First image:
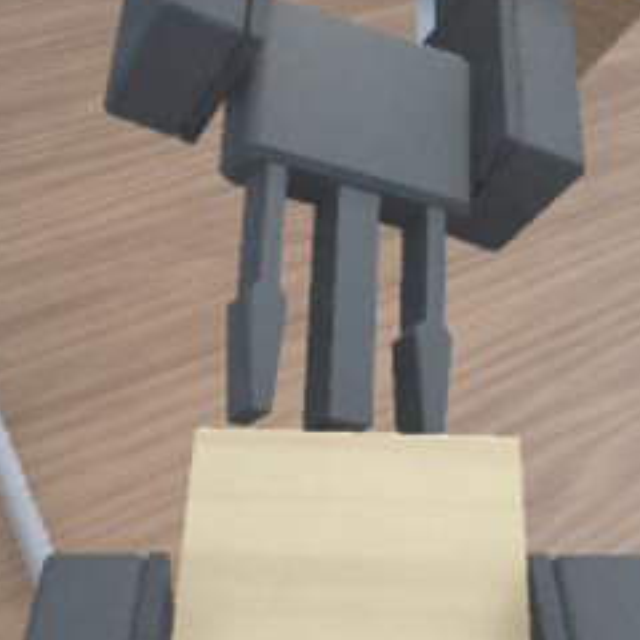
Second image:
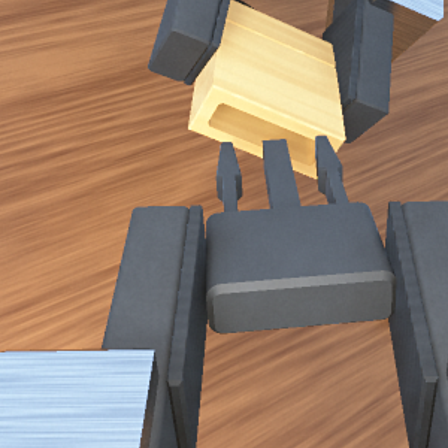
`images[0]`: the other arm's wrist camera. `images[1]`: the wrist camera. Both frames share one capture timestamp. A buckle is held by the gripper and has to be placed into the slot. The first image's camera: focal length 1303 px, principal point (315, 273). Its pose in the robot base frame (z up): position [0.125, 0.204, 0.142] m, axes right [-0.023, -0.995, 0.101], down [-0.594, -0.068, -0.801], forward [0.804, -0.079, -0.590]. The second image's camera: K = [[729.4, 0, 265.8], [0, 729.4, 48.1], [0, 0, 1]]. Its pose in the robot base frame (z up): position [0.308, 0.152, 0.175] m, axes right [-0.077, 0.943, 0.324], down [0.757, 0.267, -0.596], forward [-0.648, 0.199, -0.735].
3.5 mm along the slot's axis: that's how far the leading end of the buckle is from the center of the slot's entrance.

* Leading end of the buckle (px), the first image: (336, 433)
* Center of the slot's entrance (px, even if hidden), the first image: (356, 461)
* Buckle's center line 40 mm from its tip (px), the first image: (350, 102)
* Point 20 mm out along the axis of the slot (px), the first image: (361, 300)
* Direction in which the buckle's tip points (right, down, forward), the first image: [-0.05, 0.92, -0.40]
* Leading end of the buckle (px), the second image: (274, 151)
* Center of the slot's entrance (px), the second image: (267, 135)
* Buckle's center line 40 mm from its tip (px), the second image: (296, 271)
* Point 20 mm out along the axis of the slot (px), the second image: (266, 199)
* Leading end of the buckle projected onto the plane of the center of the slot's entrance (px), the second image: (274, 141)
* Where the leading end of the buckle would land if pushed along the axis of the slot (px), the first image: (335, 464)
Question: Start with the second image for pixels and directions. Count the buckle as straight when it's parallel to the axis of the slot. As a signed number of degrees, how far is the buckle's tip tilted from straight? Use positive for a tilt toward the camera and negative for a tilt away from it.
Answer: -11°
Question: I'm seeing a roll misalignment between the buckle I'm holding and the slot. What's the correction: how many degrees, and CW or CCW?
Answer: 28° CW
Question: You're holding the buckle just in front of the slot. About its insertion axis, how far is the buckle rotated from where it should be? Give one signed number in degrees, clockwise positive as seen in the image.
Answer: -28°
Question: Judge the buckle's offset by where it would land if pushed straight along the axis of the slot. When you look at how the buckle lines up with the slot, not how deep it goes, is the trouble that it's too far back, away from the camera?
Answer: Yes
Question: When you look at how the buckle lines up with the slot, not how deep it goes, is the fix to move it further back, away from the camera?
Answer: No
